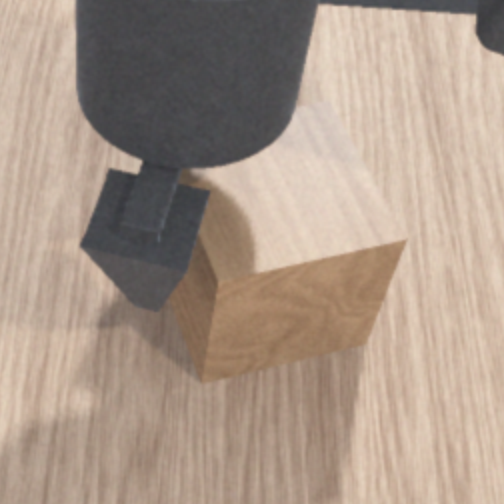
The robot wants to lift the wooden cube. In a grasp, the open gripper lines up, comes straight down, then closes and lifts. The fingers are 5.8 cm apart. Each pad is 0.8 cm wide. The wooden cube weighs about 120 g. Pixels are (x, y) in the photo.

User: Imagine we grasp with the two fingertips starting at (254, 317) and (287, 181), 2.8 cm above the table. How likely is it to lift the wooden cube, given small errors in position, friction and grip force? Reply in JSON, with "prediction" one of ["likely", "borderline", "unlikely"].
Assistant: {"prediction": "unlikely"}
